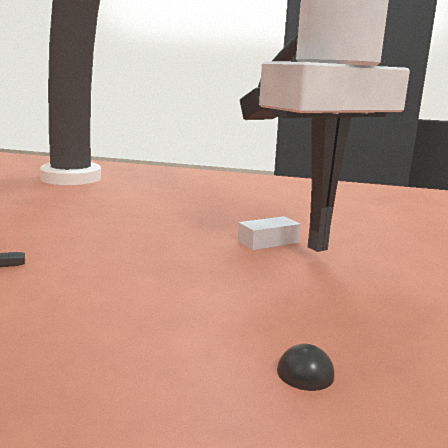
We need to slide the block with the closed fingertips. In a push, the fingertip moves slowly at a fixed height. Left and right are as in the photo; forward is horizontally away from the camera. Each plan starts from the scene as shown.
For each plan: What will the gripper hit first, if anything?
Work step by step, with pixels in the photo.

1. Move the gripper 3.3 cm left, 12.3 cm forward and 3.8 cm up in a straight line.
Path of the gripper's tip: (317, 248) to (273, 180)
Height above the table: 1.2 cm to 5.0 cm
Nothing is in the way.
Answer: Nothing

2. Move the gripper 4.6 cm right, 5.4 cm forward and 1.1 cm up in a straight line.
Path of the gripper's tip: (317, 248) to (352, 222)
Height above the table: 1.2 cm to 2.3 cm
Nothing is in the way.
Answer: Nothing

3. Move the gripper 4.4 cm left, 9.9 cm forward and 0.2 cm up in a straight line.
Path of the gripper's tip: (317, 248) to (263, 215)
Height above the table: 1.2 cm to 1.4 cm
After 4.2 cm, a finger hits the block at (295, 231).
Answer: The block

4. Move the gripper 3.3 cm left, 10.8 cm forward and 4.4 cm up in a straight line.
Path of the gripper's tip: (317, 248) to (275, 177)
Height above the table: 1.2 cm to 5.6 cm
Nothing is in the way.
Answer: Nothing
